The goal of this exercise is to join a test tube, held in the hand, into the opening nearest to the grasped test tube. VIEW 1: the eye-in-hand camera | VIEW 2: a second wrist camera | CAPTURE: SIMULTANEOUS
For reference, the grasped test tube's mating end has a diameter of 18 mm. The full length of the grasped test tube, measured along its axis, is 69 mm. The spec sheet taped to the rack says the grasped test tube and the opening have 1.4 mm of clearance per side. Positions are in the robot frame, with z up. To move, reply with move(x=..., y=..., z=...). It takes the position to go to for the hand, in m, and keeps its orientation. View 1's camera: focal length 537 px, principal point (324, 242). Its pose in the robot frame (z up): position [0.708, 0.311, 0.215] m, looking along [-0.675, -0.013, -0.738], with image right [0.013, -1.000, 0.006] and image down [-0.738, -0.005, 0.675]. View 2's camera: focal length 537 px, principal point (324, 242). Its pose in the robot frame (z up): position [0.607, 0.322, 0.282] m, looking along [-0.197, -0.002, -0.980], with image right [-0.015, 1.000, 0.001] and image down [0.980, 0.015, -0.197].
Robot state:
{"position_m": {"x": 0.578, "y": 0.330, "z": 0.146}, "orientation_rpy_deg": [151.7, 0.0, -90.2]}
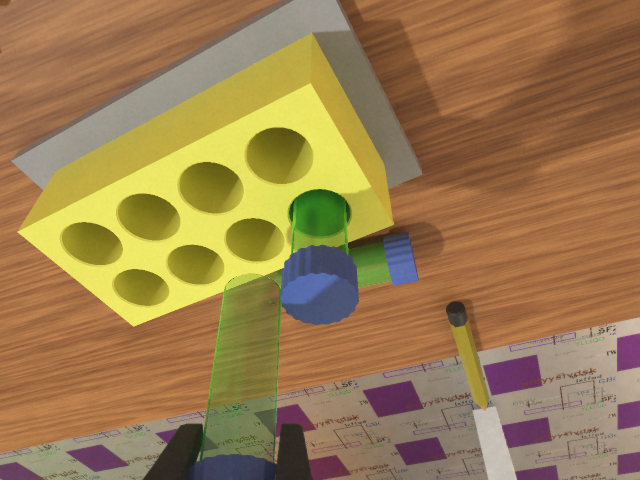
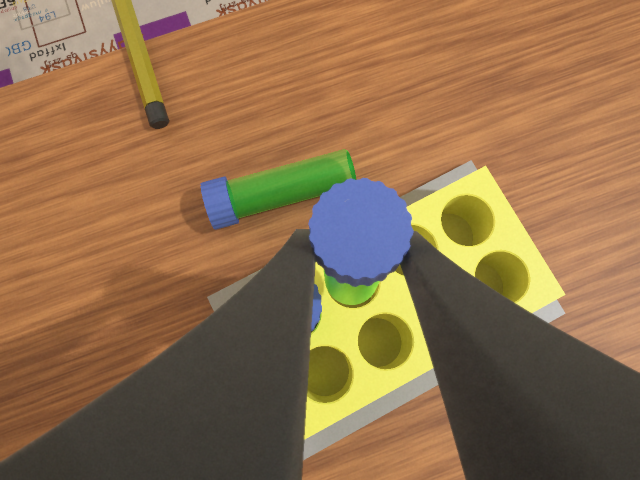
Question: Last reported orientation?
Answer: [151.7, 0.0, -90.2]
